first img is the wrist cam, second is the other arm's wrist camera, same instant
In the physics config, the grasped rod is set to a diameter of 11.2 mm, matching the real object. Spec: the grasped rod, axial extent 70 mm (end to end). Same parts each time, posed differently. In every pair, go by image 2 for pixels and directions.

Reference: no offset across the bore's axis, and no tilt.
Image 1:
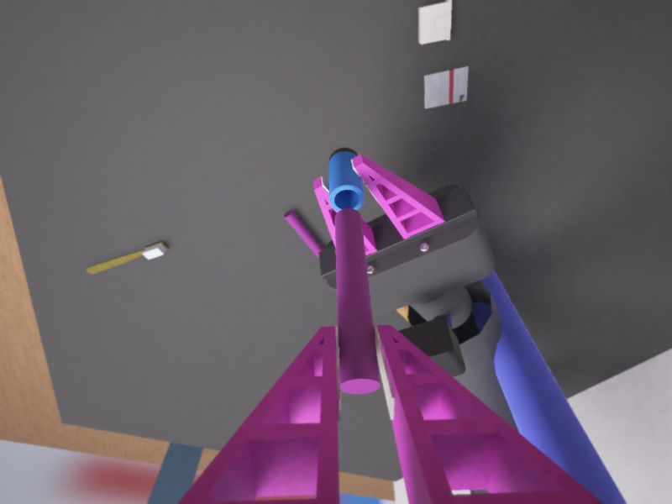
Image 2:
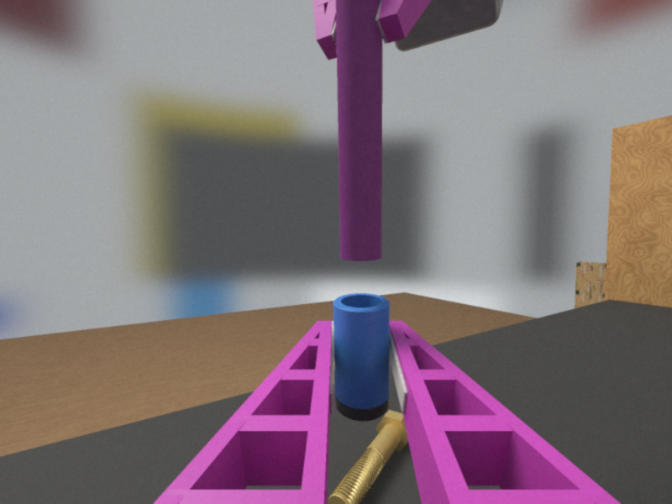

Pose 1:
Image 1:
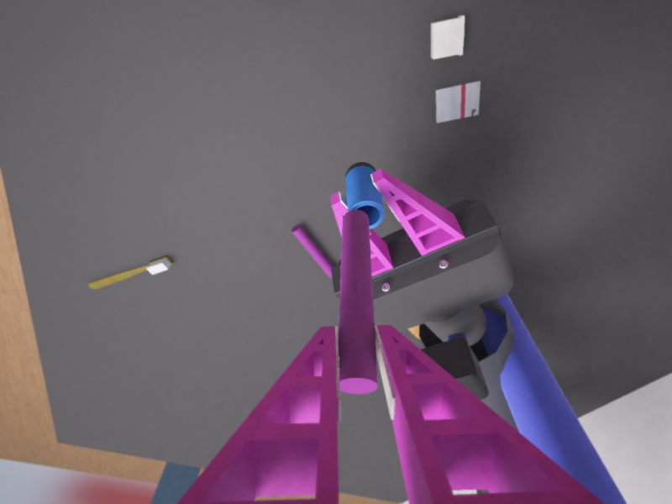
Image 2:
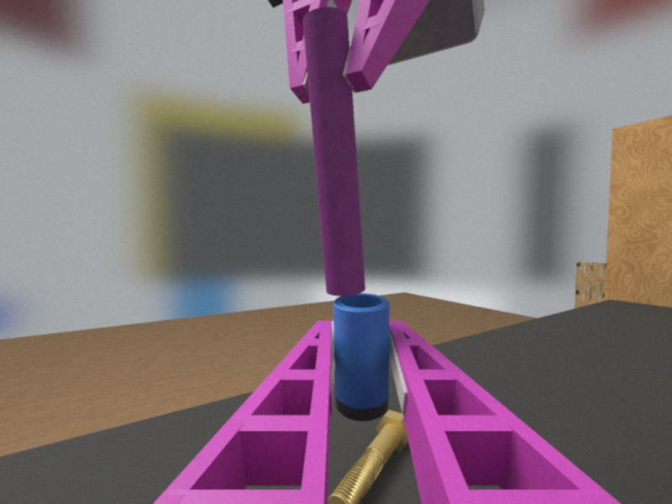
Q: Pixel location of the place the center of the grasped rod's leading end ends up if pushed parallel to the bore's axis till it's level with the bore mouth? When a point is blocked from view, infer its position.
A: x=345, y=298
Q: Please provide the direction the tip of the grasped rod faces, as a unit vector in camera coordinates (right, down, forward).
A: [0.08, 0.98, 0.17]
